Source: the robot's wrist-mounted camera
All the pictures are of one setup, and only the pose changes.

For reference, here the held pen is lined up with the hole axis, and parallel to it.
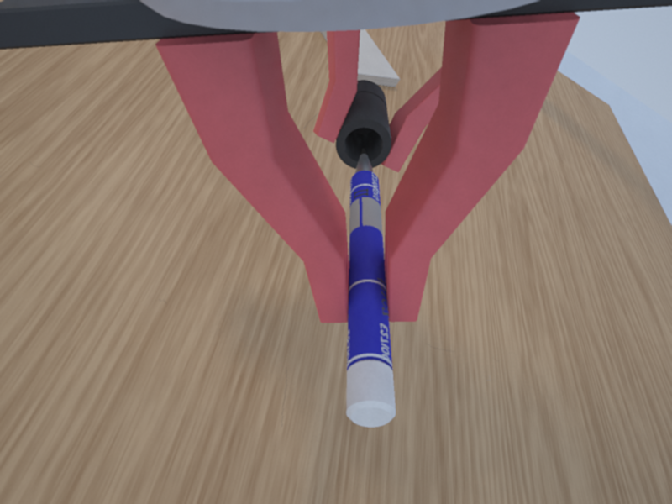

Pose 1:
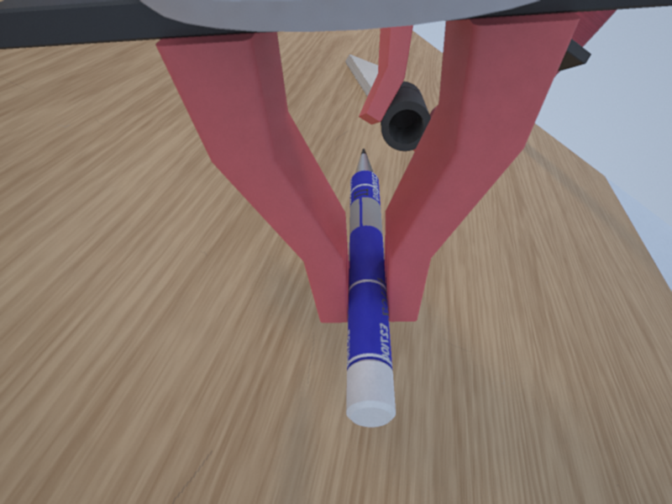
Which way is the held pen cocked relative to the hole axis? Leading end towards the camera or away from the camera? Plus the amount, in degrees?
9° towards
